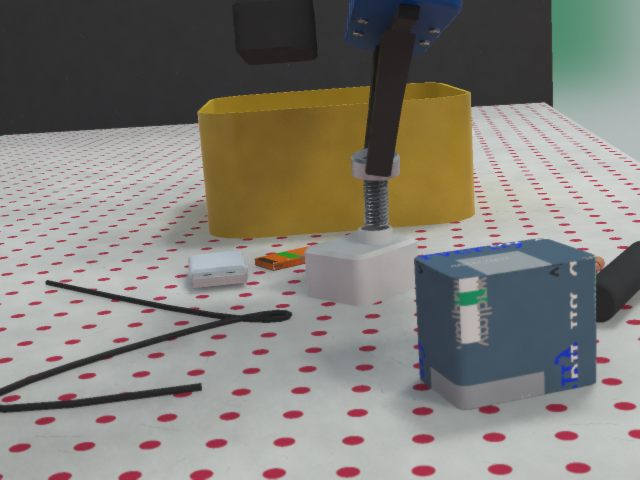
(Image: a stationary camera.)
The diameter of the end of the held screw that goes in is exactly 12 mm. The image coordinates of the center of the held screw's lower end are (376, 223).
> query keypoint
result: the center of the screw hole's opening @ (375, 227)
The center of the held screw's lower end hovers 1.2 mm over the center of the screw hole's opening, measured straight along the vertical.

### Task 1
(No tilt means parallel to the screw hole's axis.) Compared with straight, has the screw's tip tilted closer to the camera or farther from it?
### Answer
Farther from the camera.
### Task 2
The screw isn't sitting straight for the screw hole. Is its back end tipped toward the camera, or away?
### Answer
Toward
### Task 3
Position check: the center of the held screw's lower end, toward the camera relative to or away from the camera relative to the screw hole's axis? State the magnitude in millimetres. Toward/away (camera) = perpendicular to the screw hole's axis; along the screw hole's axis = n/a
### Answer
Hard to tell from this view: probably between 1.0 mm away and 11.0 mm away. A closer look or another angle would help.
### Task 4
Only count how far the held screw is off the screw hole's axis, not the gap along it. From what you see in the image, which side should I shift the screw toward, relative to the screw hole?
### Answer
The left
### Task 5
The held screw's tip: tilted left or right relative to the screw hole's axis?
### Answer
left
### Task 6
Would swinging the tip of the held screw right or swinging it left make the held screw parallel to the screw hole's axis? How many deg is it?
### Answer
right, 2 deg
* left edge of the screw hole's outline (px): (360, 228)
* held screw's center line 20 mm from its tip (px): (375, 184)
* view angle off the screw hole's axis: 78 deg
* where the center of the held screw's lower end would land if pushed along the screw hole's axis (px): (376, 225)
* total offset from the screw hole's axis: 4.7 mm
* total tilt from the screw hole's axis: 11 deg
